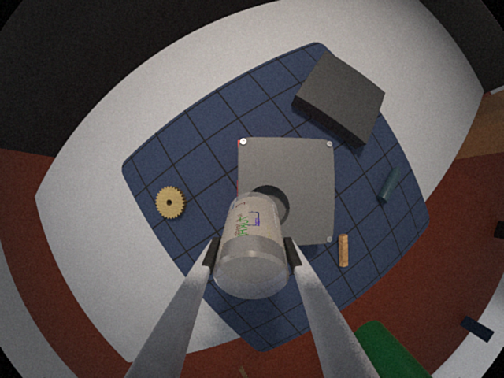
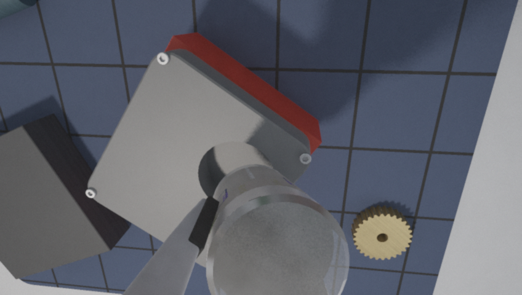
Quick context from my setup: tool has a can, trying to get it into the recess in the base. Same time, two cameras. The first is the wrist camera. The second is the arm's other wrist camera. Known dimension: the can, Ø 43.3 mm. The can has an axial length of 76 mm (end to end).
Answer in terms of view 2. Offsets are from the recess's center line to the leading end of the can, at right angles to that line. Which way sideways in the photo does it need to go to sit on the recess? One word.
left

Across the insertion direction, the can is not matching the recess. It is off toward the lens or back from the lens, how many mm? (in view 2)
Back from the lens, 2 mm.

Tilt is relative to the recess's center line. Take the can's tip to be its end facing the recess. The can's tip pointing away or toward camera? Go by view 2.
away

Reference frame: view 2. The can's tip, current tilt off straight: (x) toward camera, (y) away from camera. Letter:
y

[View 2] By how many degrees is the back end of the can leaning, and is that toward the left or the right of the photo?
8°, toward the right.
